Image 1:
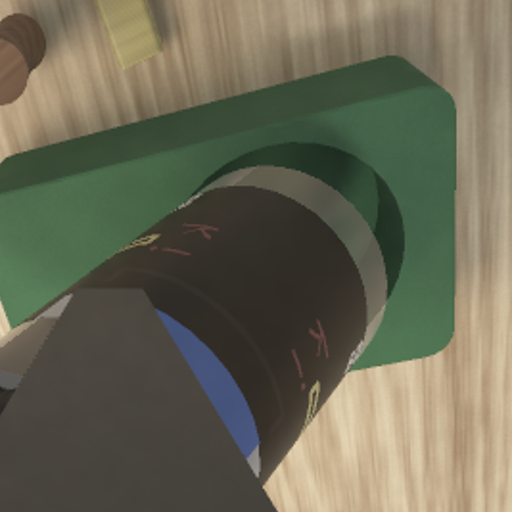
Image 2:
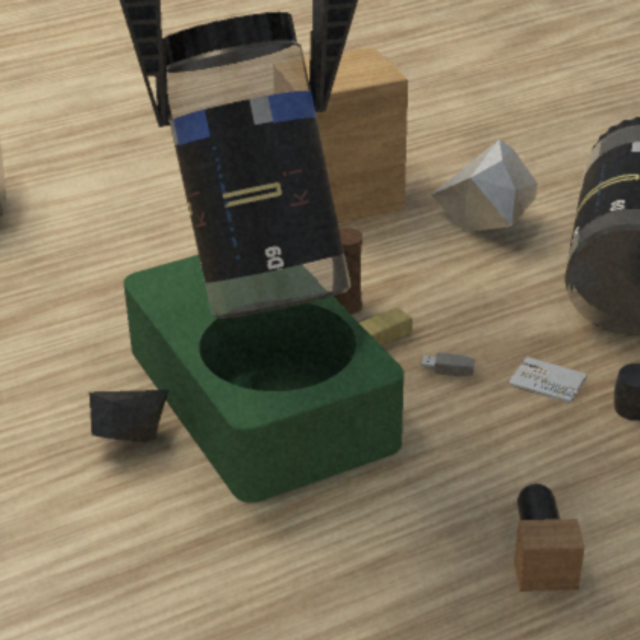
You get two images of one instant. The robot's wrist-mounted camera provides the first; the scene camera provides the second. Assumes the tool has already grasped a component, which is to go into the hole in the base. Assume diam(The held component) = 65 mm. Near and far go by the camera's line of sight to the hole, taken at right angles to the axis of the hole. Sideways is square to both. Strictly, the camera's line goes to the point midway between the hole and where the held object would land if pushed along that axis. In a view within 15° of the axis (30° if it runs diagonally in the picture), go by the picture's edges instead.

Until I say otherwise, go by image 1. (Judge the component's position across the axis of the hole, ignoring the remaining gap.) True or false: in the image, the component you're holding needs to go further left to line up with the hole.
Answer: False
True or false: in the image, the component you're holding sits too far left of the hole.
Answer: True
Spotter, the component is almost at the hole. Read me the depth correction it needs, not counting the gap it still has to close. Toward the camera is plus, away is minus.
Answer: -5.3 mm
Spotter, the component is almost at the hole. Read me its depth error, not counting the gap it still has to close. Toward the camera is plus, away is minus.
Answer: +5.3 mm
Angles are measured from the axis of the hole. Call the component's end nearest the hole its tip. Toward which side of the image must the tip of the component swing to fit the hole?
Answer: Left
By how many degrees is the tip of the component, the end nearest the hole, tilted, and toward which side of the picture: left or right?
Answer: 30.4° to the right
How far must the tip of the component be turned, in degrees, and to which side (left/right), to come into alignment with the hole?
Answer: 30.4 degrees, left
